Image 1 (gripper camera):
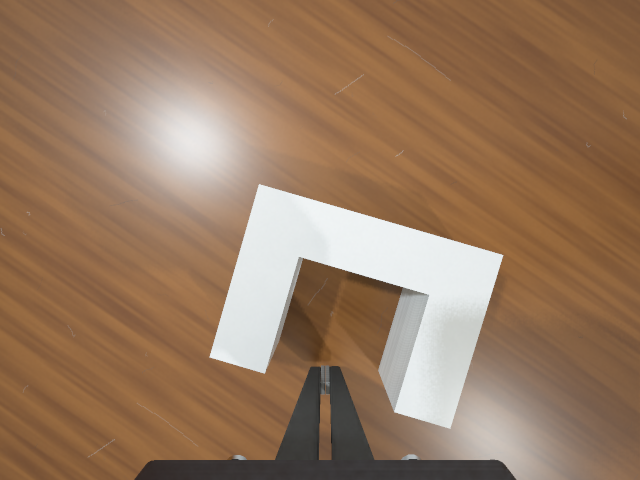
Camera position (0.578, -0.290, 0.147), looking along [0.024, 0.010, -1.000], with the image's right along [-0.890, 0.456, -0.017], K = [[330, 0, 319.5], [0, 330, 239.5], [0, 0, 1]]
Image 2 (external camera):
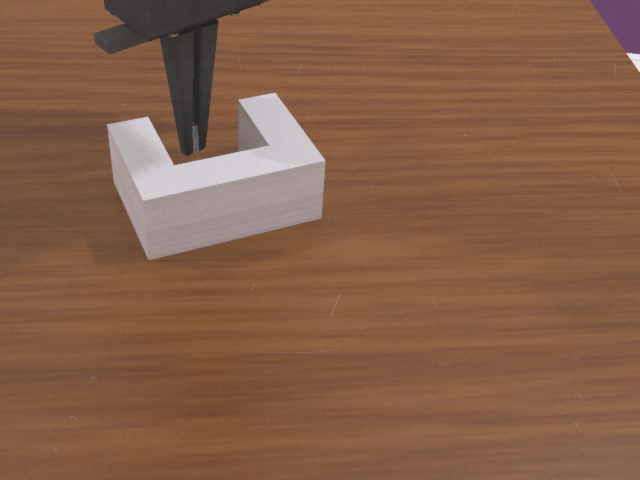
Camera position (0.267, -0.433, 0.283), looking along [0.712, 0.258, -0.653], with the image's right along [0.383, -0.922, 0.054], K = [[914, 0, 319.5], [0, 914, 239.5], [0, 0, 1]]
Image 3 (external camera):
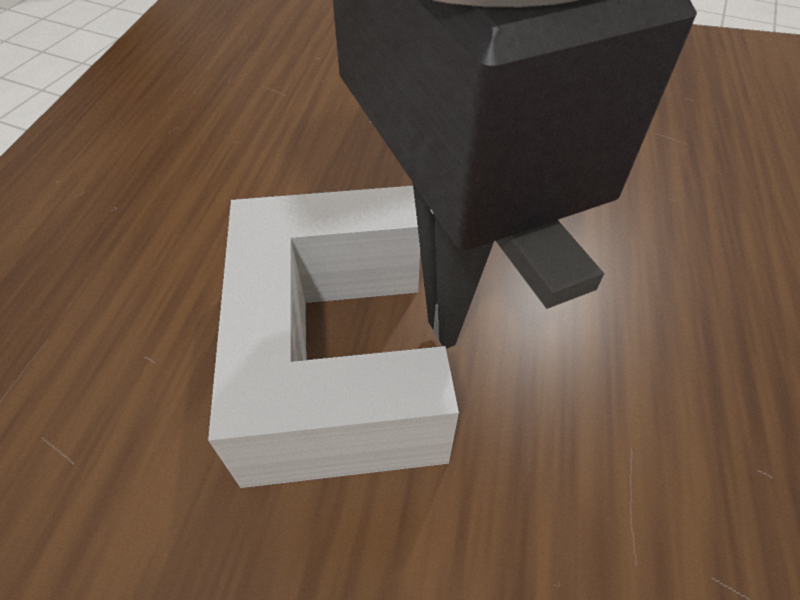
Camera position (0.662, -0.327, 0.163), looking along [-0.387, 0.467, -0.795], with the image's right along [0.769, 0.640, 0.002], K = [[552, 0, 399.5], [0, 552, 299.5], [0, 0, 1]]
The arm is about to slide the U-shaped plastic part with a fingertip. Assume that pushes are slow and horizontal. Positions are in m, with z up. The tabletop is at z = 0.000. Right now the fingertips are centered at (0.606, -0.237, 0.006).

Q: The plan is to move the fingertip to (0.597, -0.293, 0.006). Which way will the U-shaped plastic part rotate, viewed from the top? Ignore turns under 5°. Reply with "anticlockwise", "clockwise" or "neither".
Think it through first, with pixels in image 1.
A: The push goes from (325, 370) to (283, 246).
In image 1, it goes mostly up.
The center of mass is at (355, 283). Projected to the push's height, it's at (352, 279).
The push's line passes left of the center of mass.
Pushing up, left of the center of mass, turns it clockwise.
Answer: clockwise
